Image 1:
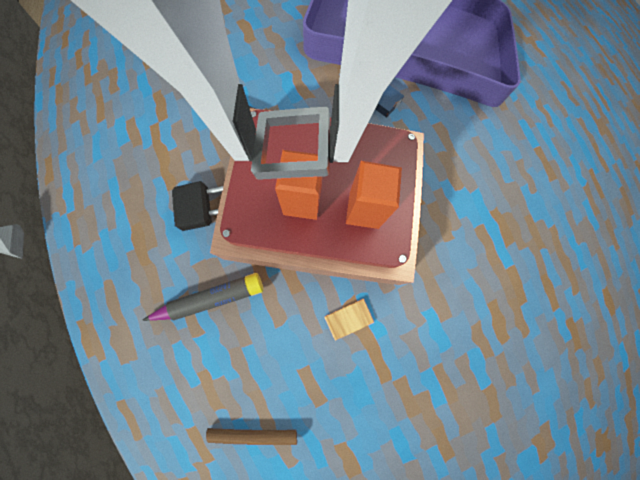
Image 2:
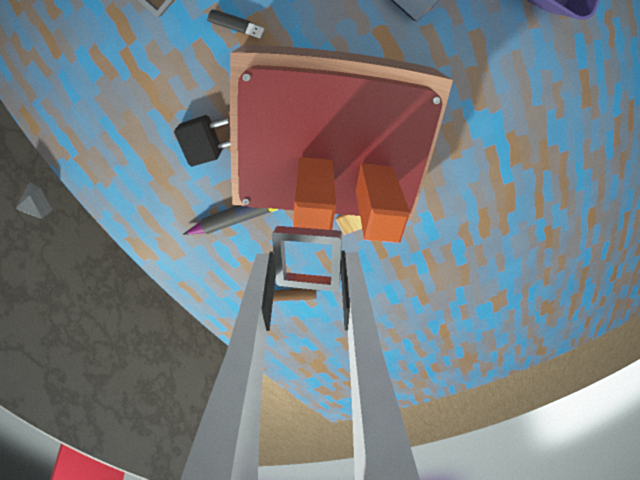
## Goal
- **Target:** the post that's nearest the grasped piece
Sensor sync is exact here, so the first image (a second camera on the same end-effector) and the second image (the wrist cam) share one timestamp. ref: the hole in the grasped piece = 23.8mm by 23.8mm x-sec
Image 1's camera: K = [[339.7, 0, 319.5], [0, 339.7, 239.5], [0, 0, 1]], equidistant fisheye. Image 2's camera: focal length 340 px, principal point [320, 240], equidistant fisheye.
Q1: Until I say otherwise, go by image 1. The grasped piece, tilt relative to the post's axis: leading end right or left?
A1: right

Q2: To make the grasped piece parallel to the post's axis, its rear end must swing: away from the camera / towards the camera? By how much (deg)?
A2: 8° towards

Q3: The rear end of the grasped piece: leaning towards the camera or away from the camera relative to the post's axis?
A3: away

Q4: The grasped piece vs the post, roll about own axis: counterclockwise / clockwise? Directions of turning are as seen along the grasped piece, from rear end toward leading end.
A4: counterclockwise

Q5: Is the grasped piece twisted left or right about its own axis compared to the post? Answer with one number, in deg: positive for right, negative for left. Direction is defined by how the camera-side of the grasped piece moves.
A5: 7

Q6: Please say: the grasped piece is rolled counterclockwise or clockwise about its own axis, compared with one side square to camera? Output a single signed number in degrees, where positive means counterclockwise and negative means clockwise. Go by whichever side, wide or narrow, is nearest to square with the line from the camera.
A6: -20
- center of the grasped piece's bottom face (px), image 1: [293, 146]
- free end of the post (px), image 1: [300, 170]
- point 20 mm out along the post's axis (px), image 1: [298, 153]
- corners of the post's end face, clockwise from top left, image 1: [285, 151], [320, 156], [315, 189], [279, 184]
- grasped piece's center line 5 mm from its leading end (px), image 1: [291, 139]
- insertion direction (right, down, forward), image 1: [-0.03, 0.17, 0.98]
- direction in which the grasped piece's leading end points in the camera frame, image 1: [0.13, 0.29, 0.95]
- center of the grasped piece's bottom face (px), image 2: [308, 255]
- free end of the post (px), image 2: [313, 222]
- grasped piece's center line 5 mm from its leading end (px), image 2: [307, 261]
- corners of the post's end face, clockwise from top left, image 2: [298, 207], [332, 209], [328, 236], [295, 233]
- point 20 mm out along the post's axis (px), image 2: [313, 246]
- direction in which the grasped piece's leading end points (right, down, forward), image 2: [0.15, -0.54, 0.83]
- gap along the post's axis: 27.4 mm
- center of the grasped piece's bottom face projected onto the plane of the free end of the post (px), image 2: [309, 221]
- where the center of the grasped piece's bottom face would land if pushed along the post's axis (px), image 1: [296, 169]
